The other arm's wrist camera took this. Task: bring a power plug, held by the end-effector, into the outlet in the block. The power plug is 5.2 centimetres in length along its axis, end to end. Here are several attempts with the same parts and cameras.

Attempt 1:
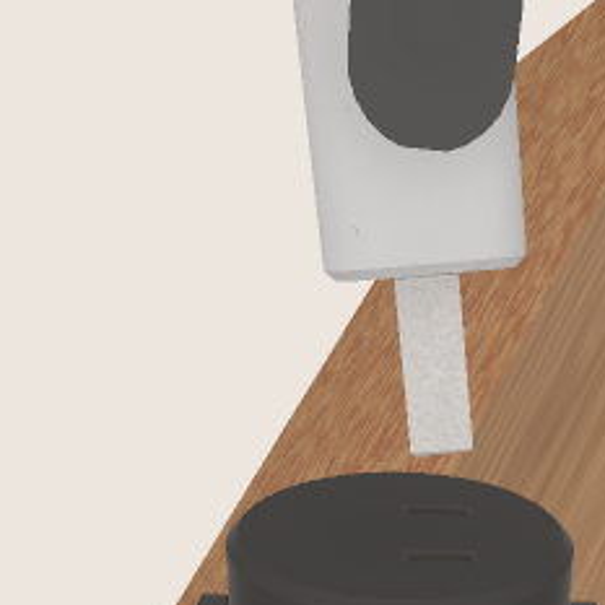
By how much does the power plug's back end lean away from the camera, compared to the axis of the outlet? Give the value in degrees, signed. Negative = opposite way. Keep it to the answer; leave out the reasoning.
9

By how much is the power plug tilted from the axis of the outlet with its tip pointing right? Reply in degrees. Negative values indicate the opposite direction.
7
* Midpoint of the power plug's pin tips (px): (440, 442)
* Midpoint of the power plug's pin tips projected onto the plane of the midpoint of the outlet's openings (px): (438, 531)
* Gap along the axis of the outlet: 1.03 cm

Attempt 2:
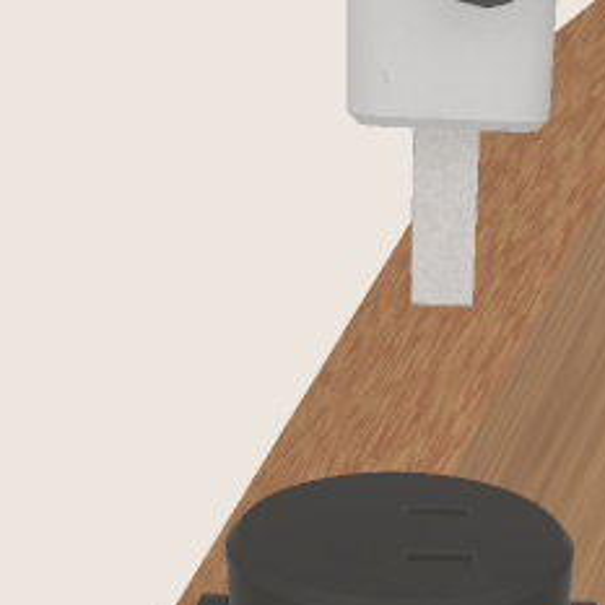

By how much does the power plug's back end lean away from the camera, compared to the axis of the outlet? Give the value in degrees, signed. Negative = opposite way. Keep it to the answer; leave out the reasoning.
0

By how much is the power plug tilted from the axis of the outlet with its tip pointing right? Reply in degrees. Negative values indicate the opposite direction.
0
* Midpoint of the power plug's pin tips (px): (440, 291)
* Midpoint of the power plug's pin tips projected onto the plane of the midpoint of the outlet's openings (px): (434, 497)
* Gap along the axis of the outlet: 2.40 cm

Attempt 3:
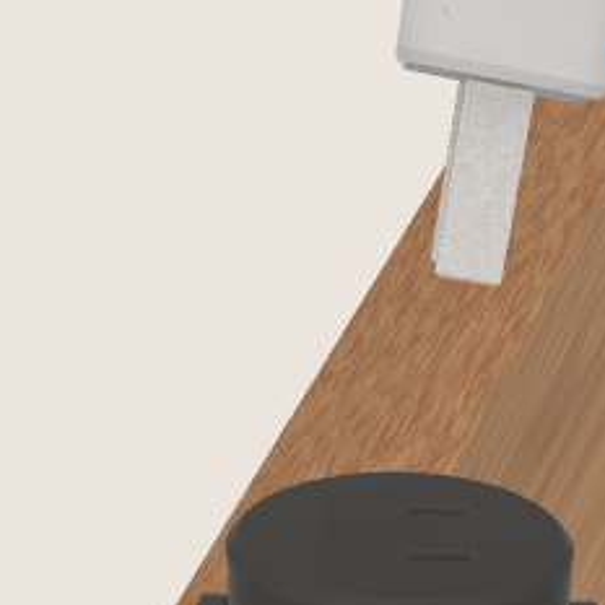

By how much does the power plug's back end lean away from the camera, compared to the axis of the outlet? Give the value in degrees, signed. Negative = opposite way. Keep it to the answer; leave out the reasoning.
7

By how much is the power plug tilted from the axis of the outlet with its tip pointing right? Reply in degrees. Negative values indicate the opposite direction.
-8
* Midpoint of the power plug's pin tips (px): (463, 273)
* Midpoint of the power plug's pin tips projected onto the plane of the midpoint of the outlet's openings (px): (453, 535)
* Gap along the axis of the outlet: 2.84 cm
